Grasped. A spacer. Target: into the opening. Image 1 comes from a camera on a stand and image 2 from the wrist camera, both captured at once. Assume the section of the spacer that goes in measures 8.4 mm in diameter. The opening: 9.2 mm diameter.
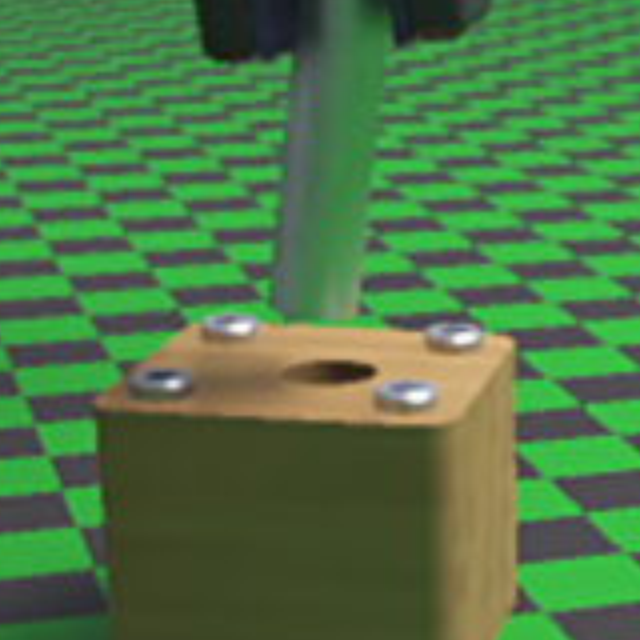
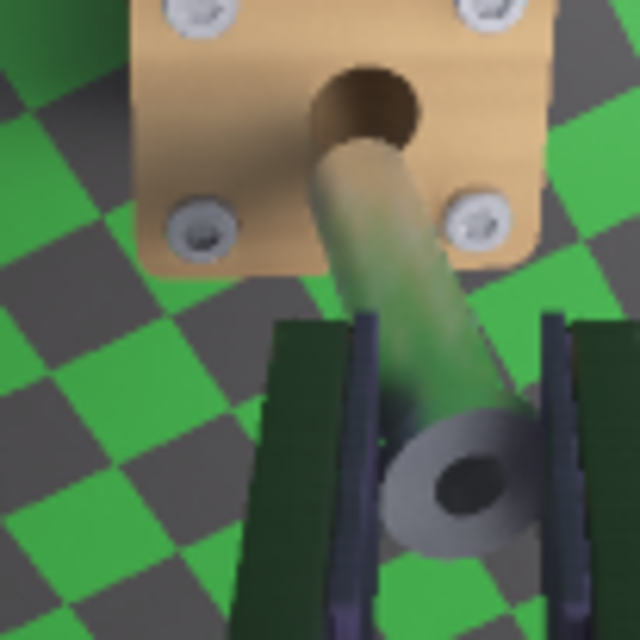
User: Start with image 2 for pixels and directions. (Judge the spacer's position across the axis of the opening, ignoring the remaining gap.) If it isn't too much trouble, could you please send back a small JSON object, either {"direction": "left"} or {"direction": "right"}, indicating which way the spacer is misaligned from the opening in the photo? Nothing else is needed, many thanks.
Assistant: {"direction": "left"}

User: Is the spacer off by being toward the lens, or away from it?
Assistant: Away from the lens, 2.0 mm.

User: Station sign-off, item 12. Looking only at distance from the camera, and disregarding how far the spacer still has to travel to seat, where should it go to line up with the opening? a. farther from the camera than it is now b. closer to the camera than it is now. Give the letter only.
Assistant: b

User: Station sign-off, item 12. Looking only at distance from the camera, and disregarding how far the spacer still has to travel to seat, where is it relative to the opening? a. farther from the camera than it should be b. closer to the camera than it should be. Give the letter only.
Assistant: a

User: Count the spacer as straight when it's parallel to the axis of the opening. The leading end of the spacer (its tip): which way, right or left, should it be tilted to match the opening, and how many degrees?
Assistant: Right, 8°

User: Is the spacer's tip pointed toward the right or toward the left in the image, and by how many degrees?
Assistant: Toward the left, 8°

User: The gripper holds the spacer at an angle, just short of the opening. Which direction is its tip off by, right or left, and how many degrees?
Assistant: Left, 8 degrees
